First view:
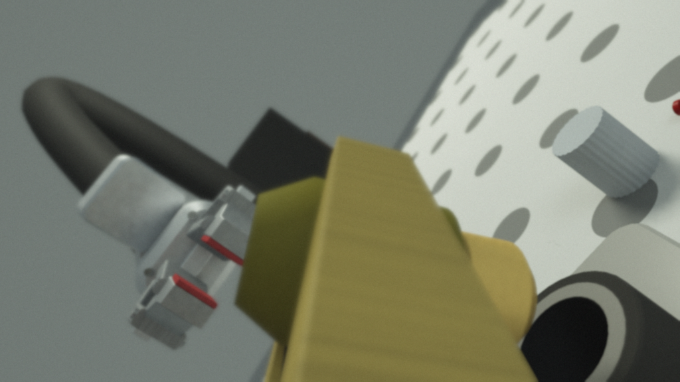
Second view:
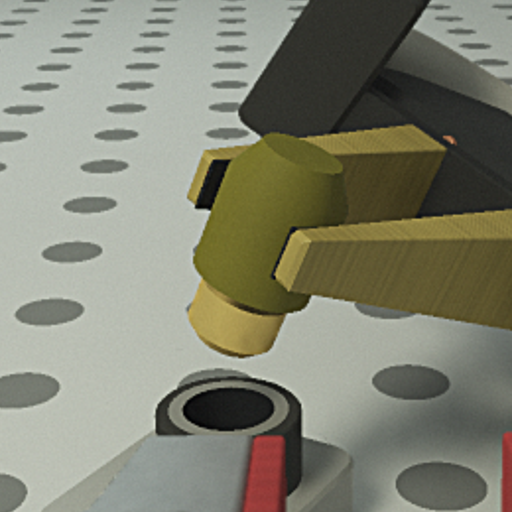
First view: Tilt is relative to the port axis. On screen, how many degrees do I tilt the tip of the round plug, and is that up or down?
22°, down

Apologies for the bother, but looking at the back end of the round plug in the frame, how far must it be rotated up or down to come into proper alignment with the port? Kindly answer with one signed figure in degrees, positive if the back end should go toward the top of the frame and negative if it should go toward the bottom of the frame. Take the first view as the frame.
+22°

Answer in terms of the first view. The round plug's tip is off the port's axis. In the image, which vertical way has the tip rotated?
Up

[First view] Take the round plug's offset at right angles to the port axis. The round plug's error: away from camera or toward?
Toward the camera.

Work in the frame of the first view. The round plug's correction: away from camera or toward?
Away from the camera.

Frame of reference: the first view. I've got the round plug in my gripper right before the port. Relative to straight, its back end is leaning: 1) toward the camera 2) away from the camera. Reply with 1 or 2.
1

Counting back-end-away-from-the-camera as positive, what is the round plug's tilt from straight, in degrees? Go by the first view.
-4 degrees
